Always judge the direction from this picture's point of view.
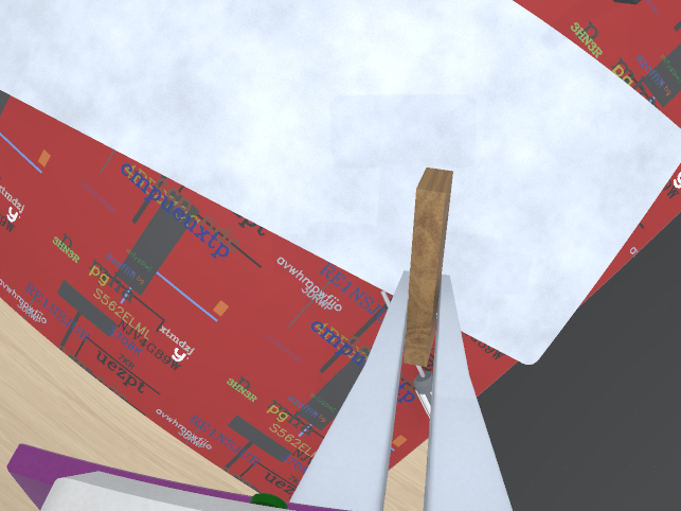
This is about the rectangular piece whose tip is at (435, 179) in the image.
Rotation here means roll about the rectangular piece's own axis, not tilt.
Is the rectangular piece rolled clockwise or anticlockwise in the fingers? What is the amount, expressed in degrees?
Clockwise, 7°
